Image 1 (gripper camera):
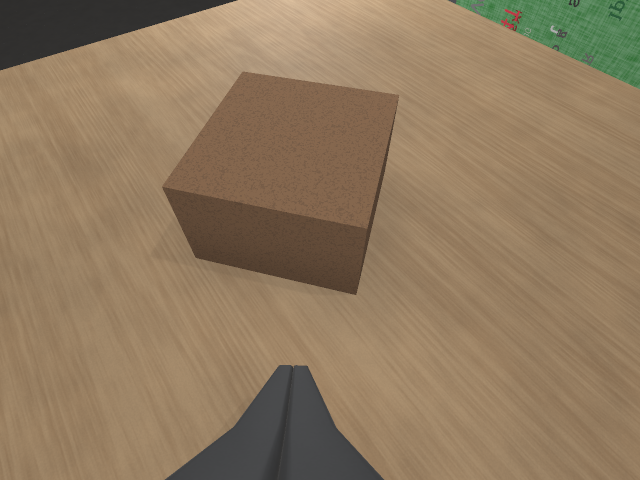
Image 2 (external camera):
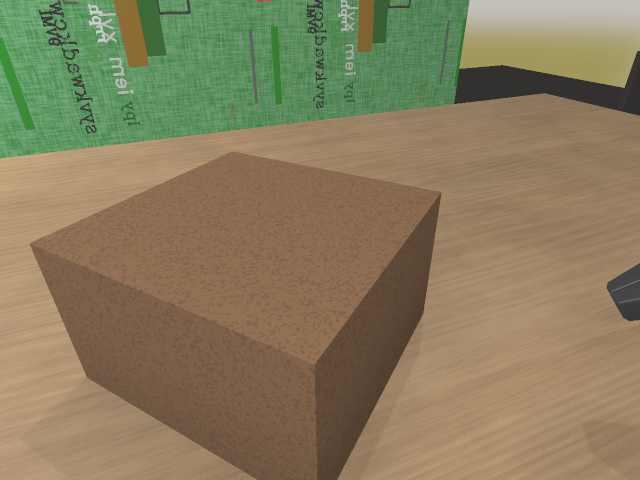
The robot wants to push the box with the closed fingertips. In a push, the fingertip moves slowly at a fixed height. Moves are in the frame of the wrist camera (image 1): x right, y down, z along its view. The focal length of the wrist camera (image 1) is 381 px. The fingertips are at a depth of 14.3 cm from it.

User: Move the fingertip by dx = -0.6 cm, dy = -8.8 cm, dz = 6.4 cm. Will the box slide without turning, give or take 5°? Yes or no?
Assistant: Yes

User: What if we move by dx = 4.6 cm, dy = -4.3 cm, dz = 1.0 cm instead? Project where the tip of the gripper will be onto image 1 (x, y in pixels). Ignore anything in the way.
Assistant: (409, 257)

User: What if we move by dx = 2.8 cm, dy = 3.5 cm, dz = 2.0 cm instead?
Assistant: (360, 437)

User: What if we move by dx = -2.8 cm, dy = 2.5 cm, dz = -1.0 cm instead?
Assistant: (211, 455)

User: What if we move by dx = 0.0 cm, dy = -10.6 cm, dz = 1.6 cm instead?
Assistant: (296, 106)

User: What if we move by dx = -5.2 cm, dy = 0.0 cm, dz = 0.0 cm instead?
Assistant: (155, 372)

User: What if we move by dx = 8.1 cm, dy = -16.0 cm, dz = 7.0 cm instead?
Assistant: (447, 42)

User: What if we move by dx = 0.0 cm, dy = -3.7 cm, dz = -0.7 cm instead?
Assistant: (291, 275)

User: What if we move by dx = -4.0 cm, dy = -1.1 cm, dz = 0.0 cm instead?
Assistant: (187, 342)
